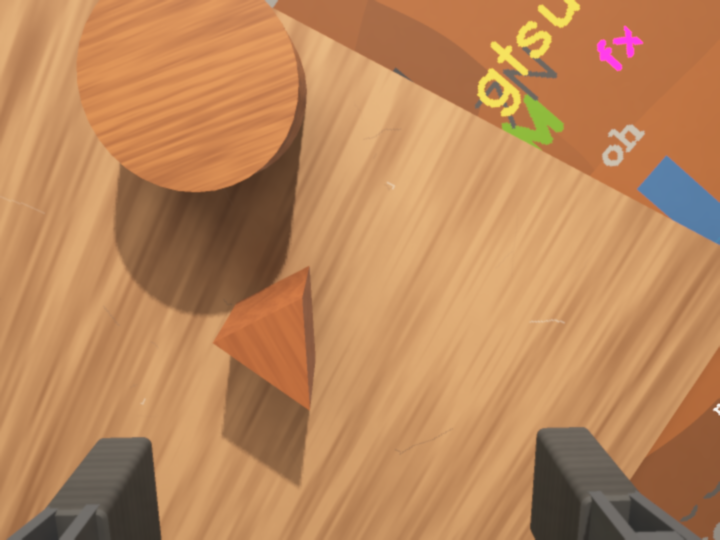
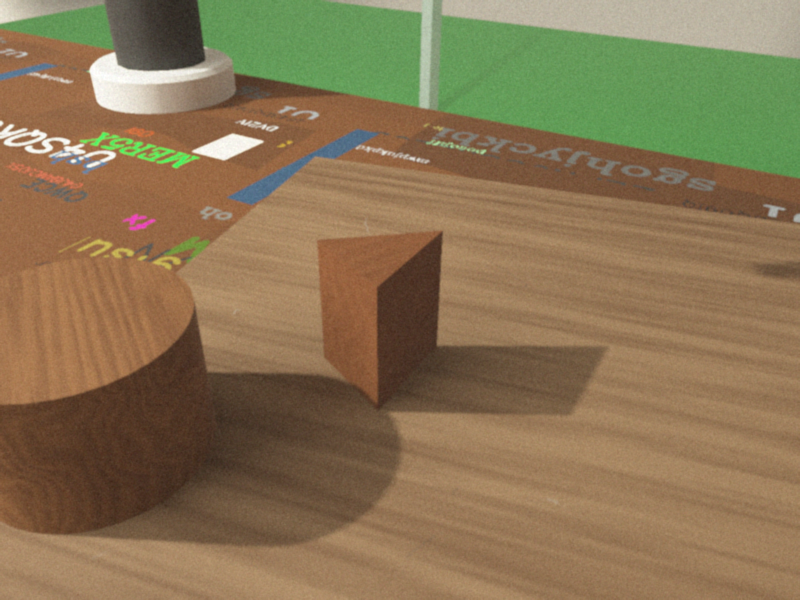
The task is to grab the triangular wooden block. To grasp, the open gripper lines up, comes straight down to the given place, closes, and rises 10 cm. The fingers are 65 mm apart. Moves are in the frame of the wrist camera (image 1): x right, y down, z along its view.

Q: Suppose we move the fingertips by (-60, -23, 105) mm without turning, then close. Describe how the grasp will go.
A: A finger hits the triangular wooden block on the way in.
